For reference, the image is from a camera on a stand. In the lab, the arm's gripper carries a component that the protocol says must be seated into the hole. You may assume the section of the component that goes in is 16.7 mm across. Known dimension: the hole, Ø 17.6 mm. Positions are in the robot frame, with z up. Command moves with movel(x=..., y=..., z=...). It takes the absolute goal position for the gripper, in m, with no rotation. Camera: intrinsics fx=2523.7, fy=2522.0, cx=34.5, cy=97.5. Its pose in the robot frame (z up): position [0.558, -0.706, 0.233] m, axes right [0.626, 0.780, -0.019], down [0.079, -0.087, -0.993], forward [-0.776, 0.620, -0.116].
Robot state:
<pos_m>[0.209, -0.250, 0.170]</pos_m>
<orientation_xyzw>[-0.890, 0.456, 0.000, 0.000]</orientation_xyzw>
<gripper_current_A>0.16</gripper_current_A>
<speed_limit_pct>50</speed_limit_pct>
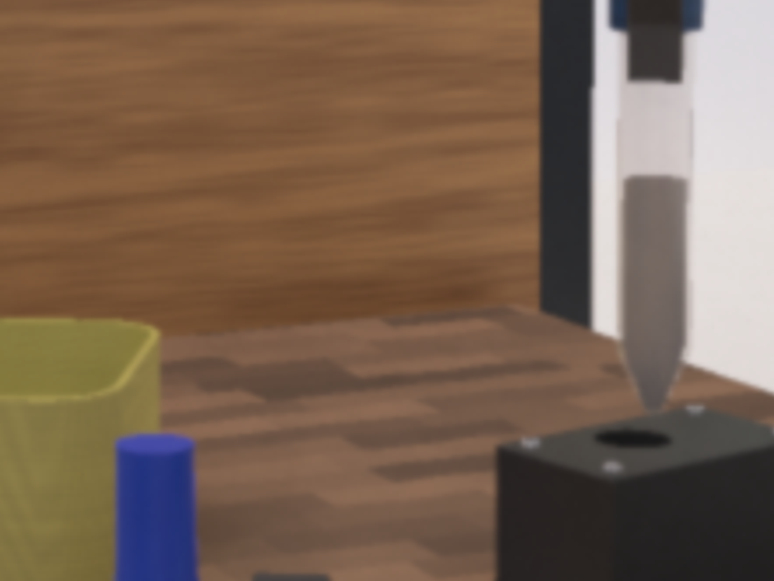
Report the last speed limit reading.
50%
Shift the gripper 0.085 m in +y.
movel(x=0.209, y=-0.165, z=0.170)
